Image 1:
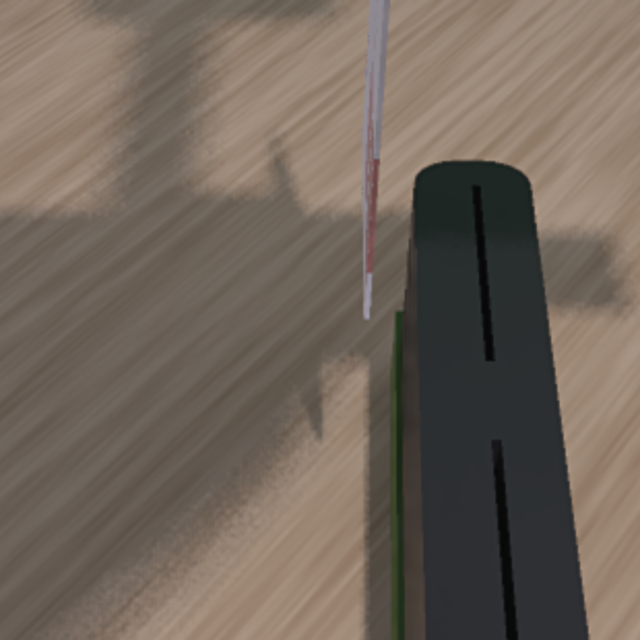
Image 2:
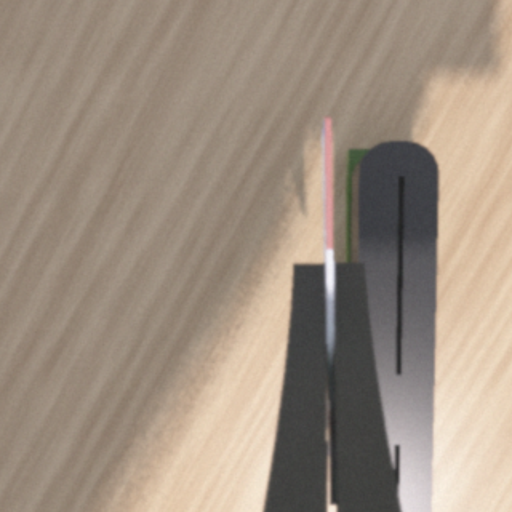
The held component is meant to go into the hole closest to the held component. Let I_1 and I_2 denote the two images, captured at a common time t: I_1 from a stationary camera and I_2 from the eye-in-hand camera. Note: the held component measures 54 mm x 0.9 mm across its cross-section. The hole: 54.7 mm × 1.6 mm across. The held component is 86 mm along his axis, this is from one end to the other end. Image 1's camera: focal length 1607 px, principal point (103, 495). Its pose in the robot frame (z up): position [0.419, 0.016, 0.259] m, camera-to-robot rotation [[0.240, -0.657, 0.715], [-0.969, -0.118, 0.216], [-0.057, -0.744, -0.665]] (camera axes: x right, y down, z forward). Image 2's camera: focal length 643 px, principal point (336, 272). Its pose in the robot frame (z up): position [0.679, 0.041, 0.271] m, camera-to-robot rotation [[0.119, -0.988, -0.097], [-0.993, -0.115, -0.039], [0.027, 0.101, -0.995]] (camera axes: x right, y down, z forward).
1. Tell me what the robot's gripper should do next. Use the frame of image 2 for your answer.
Tilt the held component's rear end 4.5° toward the top of the picture, pivoting on its tip. Move the held component 20.4 mm to the right and 10.2 mm toward the bottom of the picture. Then slide it straight in.
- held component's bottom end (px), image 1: (365, 222)
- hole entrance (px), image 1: (482, 267)
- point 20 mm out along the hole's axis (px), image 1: (494, 166)
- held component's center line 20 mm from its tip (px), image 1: (371, 127)
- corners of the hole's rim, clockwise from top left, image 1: (471, 187), (480, 187), (494, 358), (484, 358)
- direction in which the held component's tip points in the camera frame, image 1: [0.07, 0.69, 0.72]
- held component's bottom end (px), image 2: (325, 240)
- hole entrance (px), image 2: (400, 277)
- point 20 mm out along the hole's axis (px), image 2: (410, 286)
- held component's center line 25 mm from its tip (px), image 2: (326, 254)
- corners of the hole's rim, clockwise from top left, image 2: (398, 178), (404, 178), (401, 372), (395, 372)
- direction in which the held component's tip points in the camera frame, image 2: [-0.03, -0.18, 0.98]
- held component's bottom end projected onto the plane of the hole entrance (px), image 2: (324, 239)
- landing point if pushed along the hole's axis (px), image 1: (364, 233)
